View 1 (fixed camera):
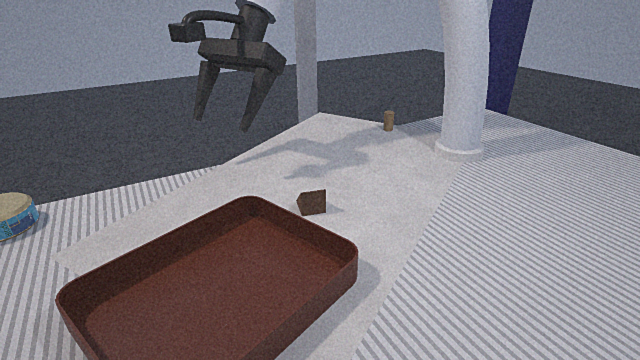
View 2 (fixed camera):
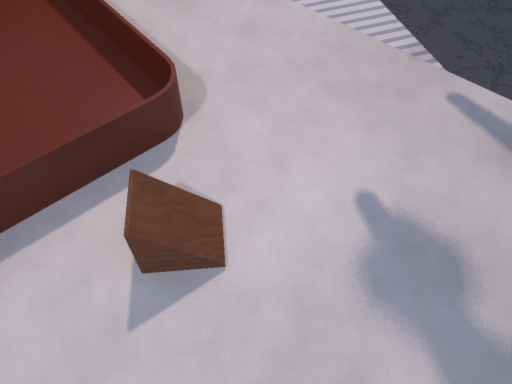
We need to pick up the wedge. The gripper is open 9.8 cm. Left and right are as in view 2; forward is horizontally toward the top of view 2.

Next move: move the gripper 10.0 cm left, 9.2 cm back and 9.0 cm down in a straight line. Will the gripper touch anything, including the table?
Yes
